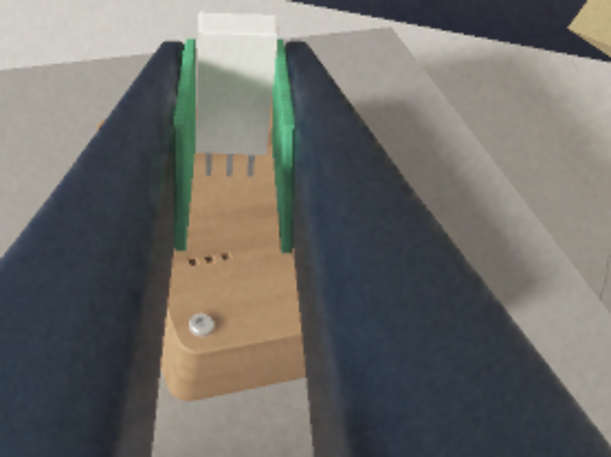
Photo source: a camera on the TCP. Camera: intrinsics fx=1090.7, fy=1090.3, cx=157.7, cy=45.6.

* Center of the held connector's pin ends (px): (229, 173)
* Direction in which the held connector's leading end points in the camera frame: [0.01, 0.72, 0.69]
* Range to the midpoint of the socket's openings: 22.5 cm
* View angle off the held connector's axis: 40 degrees
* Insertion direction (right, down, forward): [-0.09, 0.79, 0.60]
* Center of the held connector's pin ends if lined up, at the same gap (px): (236, 111)
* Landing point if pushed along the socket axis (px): (201, 323)
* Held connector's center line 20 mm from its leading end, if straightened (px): (246, 82)

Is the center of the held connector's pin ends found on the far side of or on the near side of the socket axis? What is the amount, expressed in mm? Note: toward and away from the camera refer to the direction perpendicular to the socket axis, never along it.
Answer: 16.6 mm to the near side

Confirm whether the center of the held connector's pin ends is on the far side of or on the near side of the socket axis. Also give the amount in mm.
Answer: 16.6 mm to the near side

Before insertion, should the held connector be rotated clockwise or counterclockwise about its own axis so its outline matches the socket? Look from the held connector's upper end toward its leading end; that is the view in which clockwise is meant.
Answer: Counterclockwise

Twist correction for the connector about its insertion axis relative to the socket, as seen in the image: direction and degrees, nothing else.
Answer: counterclockwise 20°

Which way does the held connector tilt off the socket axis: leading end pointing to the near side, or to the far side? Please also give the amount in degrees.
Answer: 8 degrees to the far side

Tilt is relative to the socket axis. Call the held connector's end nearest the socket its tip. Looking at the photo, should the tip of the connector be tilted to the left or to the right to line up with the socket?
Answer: To the left.
